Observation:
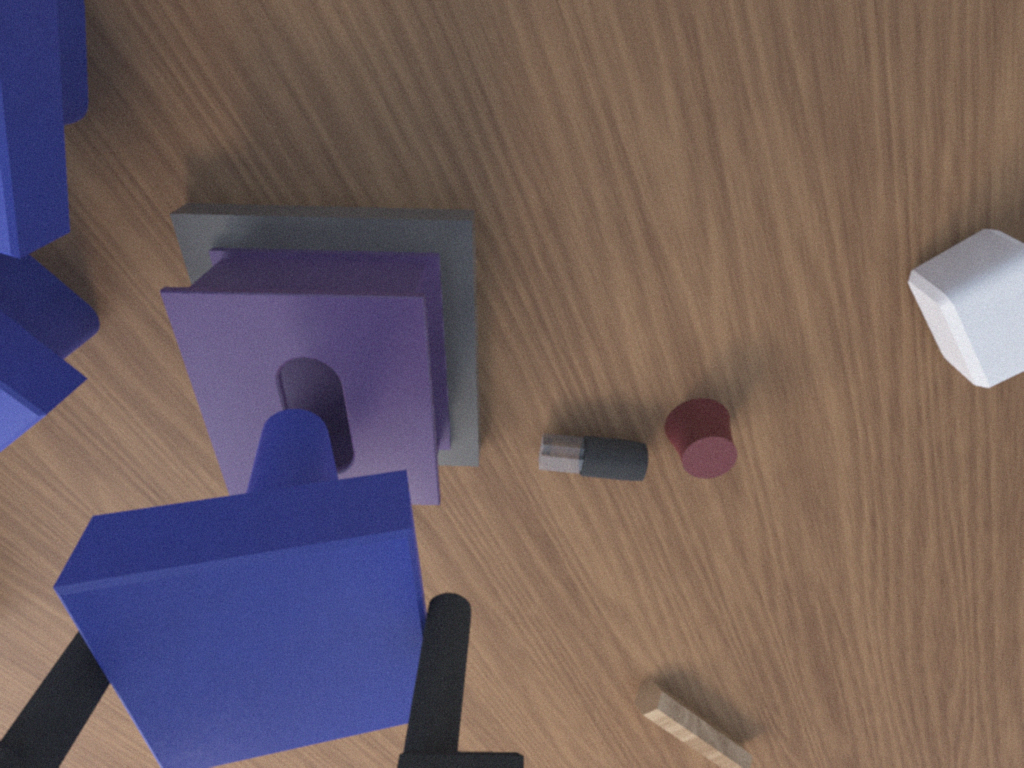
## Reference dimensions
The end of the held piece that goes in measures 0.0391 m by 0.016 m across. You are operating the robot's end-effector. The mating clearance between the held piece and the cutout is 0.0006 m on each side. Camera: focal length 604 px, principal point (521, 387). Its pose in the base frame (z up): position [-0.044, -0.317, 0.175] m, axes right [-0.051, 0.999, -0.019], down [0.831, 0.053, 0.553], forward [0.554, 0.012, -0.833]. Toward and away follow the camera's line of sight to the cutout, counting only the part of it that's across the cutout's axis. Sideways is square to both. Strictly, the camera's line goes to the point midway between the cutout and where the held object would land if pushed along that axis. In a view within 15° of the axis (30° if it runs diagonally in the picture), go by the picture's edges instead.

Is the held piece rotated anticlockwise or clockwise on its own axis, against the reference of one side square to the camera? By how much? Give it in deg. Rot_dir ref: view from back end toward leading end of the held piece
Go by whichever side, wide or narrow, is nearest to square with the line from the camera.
anticlockwise, 17°

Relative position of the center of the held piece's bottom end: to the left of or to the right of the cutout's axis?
right

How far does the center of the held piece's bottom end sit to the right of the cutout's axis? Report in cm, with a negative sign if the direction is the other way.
0.3

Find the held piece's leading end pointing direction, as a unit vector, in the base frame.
[0.06, -0.23, -0.97]

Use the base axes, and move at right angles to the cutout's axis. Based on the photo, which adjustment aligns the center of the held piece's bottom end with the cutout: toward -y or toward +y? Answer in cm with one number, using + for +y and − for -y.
-0.1

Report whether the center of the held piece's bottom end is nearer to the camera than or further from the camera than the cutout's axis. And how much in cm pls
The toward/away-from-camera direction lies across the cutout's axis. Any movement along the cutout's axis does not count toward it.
further, 0.4 cm

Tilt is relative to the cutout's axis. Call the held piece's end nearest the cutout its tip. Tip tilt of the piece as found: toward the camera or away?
As found, the tip is tilted 9° away from the camera.

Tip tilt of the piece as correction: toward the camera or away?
As correction, the tip should be tilted 9° toward the camera.

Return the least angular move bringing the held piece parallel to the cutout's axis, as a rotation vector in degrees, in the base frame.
[14, 4, 0]

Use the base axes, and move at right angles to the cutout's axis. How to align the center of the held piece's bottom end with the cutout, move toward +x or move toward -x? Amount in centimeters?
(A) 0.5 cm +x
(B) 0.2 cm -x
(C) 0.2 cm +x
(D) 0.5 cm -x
D

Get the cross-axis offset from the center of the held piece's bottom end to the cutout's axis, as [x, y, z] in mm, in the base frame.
[-5.3, -0.6, 0.0]

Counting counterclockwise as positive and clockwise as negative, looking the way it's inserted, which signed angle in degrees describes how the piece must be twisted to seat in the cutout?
-2°

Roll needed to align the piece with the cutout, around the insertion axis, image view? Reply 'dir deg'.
cw 2

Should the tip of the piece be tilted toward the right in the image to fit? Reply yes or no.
yes

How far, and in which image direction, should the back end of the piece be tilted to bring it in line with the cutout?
10° to the left

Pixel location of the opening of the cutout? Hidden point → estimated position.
(317, 419)

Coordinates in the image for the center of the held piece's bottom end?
(304, 470)

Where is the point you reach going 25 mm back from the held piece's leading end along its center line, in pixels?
(295, 537)

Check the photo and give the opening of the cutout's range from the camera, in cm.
18.0 cm

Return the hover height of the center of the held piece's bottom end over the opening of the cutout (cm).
1.5 cm

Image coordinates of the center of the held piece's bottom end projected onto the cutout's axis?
(299, 455)

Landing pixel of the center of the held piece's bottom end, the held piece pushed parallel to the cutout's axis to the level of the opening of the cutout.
(321, 434)
